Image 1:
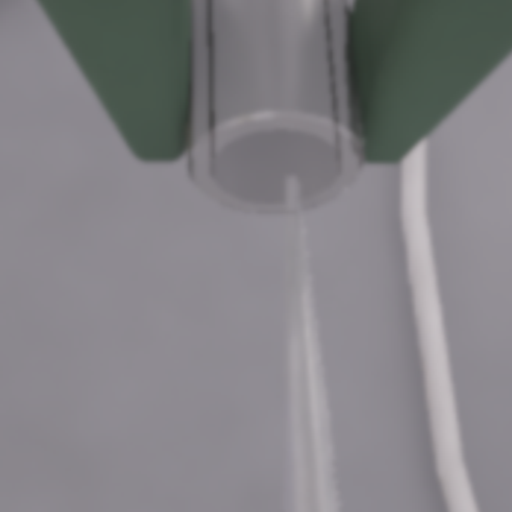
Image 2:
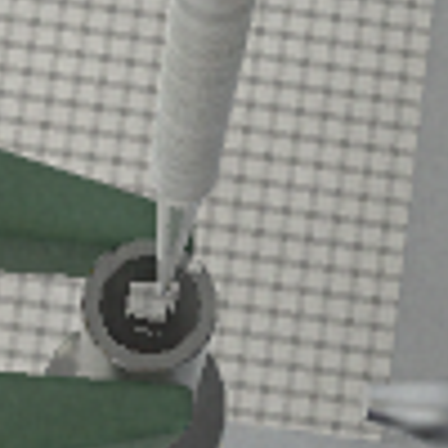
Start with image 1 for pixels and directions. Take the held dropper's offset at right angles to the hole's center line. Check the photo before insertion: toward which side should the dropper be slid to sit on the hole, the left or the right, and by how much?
The left, 1.4 mm
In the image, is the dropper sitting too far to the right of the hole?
Yes
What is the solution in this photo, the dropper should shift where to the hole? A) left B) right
A
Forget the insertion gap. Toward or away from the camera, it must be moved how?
Toward the camera
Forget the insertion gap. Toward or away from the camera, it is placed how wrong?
Too far away from the camera
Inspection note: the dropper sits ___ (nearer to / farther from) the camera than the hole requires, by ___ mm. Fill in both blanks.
Farther from, 1.7 mm
